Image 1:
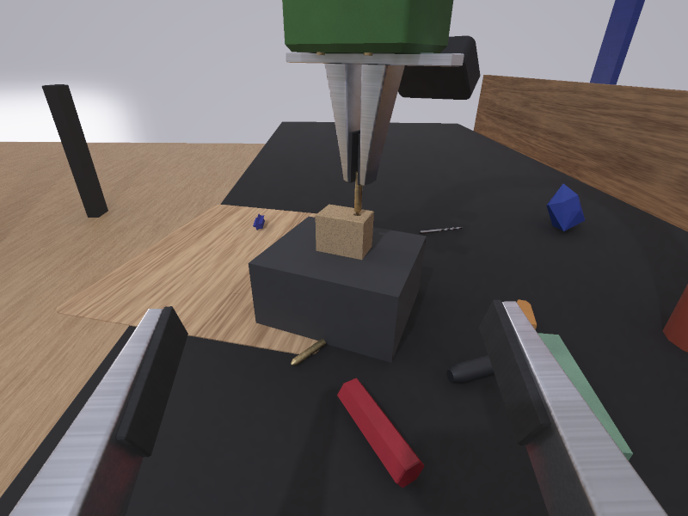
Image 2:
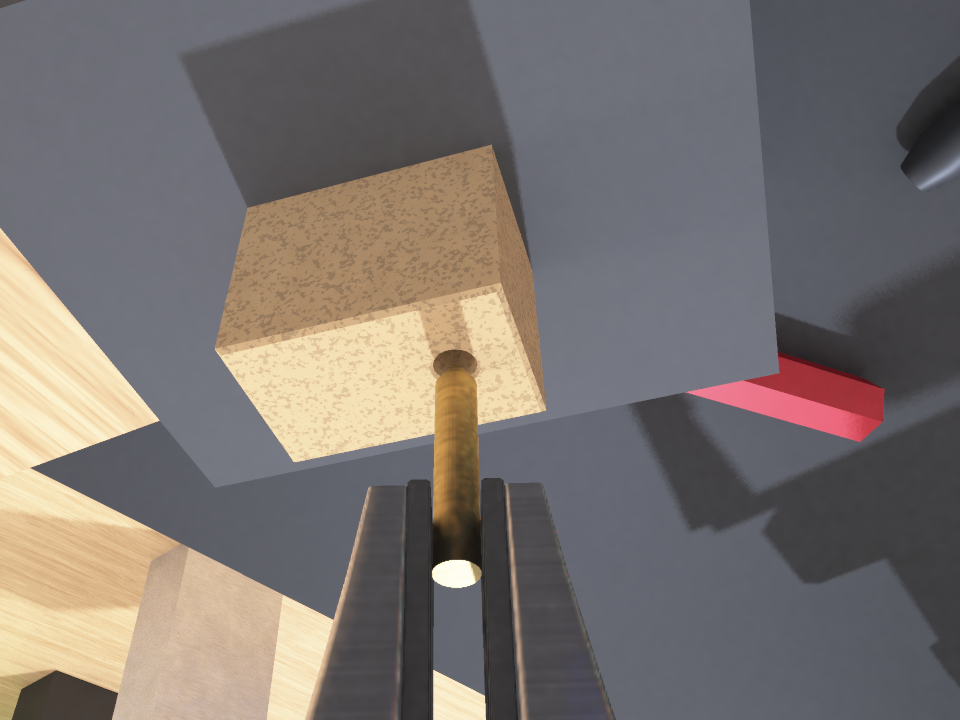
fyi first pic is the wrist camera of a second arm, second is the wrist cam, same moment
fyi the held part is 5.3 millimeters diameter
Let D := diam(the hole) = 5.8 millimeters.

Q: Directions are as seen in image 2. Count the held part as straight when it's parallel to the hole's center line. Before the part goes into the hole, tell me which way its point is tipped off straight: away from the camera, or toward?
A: Away
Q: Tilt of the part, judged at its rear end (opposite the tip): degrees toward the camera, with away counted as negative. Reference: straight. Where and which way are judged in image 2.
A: 1.6°
